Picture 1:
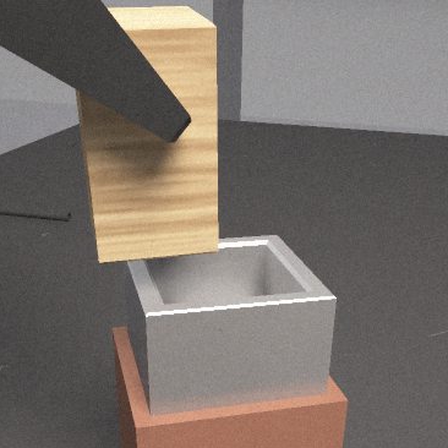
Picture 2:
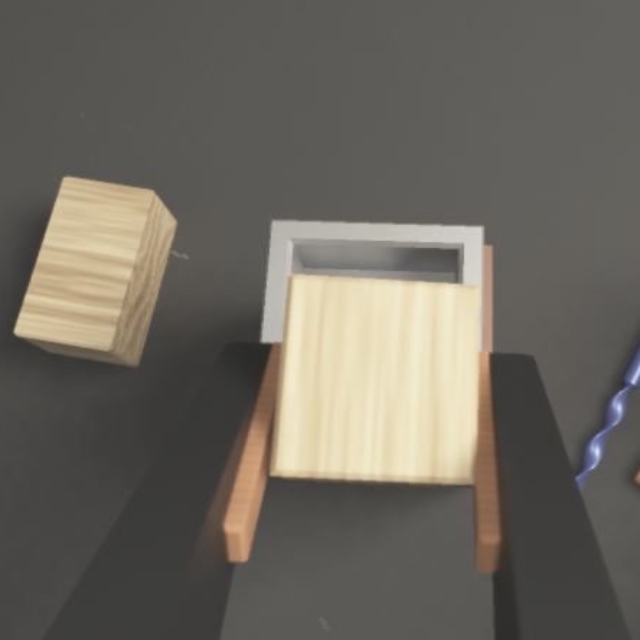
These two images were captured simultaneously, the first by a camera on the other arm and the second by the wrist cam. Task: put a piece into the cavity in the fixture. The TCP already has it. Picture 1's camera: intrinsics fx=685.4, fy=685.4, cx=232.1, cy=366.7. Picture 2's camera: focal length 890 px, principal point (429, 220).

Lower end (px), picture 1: (151, 236)
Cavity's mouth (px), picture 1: (220, 268)
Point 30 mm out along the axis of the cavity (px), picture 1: (222, 113)
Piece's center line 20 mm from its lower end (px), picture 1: (144, 129)
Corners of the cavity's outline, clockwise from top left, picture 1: (142, 250), (266, 241), (308, 289), (164, 302)
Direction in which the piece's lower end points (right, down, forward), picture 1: [0.00, 0.83, 0.56]
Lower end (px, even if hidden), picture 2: (371, 408)
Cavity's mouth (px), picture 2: (372, 326)
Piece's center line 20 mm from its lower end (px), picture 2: (375, 393)
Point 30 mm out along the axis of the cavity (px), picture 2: (362, 277)
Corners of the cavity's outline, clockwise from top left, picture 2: (292, 242), (459, 247), (456, 416), (279, 411)
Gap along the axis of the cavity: 8 mm
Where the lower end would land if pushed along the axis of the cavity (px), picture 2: (373, 415)
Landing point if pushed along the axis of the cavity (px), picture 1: (153, 275)
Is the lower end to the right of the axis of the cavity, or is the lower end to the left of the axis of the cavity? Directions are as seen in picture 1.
Left
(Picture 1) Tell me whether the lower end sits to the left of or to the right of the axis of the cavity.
Left
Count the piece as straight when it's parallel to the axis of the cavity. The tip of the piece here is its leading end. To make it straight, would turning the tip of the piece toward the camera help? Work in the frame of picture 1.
Yes
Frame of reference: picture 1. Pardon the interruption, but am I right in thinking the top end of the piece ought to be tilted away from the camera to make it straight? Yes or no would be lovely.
Yes
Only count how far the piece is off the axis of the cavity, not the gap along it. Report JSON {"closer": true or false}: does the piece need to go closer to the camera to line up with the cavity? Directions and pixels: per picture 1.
{"closer": false}
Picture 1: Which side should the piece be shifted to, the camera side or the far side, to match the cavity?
The far side, 4 mm.
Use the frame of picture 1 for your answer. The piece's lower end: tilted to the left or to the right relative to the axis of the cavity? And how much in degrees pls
Right, 1.1°
